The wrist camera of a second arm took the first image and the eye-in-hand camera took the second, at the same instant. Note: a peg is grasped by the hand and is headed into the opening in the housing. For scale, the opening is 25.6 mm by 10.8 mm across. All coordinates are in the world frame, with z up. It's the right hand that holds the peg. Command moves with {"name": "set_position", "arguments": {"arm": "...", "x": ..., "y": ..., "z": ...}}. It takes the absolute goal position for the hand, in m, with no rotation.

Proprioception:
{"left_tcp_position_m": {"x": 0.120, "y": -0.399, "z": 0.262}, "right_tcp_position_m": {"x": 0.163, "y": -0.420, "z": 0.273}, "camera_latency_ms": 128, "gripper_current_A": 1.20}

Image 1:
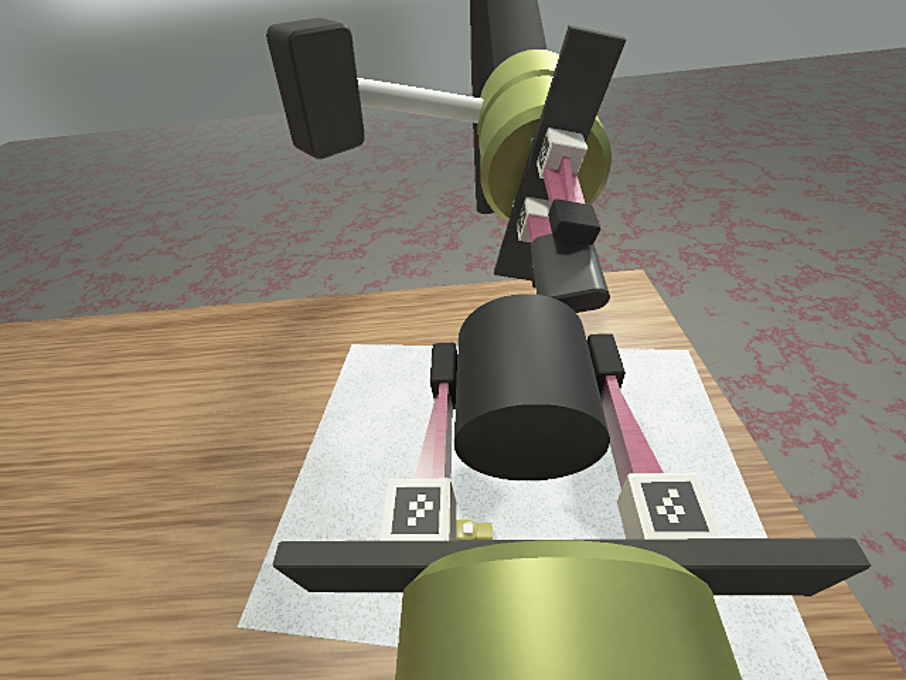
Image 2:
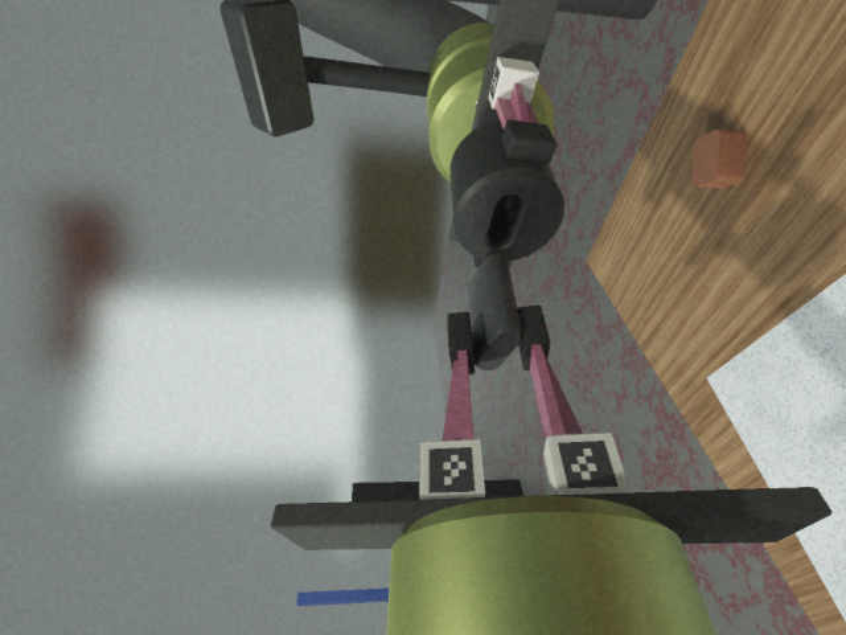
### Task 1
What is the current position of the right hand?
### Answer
{"x": 0.163, "y": -0.420, "z": 0.273}
